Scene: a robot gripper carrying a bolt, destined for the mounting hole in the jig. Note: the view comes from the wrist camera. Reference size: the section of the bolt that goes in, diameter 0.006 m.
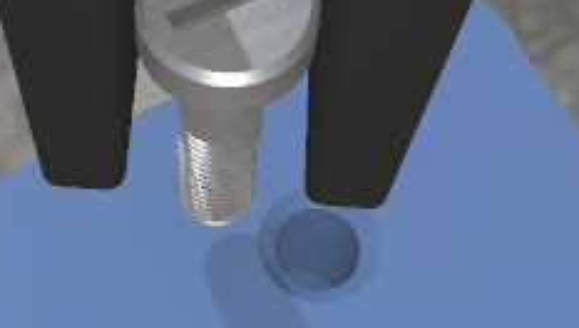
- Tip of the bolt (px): x=215, y=192
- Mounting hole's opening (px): x=318, y=243
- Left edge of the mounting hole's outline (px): x=275, y=235
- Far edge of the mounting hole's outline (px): x=324, y=202
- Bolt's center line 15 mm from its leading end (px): x=221, y=104
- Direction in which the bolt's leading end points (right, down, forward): [-0.04, 0.48, 0.88]
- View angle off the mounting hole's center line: 21 degrees
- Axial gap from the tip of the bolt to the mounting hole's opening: 3.4 mm
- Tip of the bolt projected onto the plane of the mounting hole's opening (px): x=214, y=208
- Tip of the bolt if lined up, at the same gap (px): x=322, y=228
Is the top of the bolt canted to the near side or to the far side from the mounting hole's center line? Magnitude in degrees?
2 degrees to the far side
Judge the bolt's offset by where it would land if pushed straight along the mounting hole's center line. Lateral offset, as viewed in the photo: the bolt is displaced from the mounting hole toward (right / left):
Left
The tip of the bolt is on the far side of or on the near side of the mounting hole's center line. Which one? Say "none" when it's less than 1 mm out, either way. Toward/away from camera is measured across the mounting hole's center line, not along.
Far side
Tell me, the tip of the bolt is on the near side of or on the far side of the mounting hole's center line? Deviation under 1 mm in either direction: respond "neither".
Far side
